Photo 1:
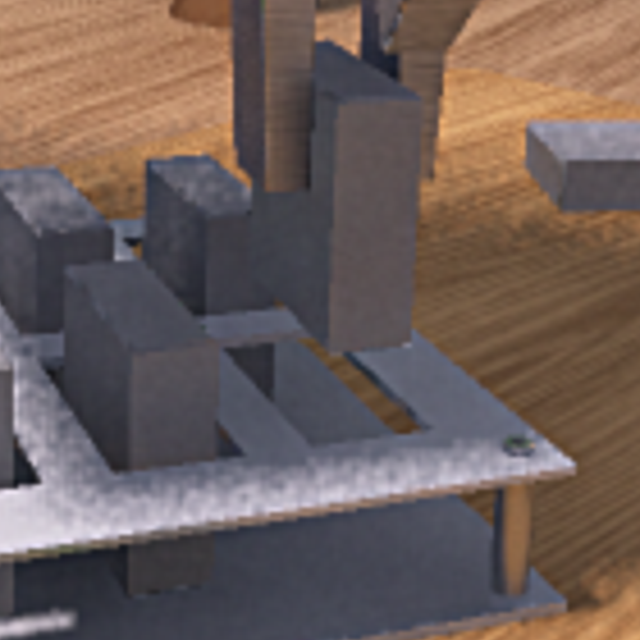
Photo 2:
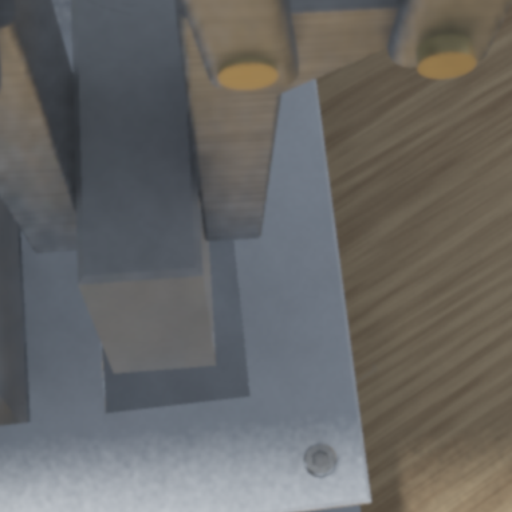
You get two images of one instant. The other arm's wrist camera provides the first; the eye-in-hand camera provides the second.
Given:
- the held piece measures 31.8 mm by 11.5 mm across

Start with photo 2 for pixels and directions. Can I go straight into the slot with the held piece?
Not yet. Roll the held piece 2 degrees counterclockwise, as seen from its top. Then push it straight in.
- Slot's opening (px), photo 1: (317, 382)
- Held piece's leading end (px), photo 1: (325, 308)
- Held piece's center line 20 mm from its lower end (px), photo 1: (331, 166)
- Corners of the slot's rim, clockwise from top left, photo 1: (213, 339), (323, 326), (434, 429), (311, 447)
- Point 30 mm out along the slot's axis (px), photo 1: (326, 173)
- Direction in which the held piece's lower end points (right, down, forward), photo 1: [-0.03, 0.98, 0.21]
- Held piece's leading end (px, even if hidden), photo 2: (159, 239)
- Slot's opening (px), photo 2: (165, 257)
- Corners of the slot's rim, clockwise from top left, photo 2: (85, 127), (220, 114), (250, 396), (105, 413)
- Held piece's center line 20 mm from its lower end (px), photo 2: (145, 175)
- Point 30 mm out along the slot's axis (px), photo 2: (145, 165)
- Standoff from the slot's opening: 11 mm
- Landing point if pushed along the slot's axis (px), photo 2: (166, 270)
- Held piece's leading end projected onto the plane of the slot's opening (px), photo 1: (322, 386)
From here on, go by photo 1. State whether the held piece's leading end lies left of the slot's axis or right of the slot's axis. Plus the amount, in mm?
1 mm right
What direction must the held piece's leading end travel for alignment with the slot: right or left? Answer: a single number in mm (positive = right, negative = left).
-1
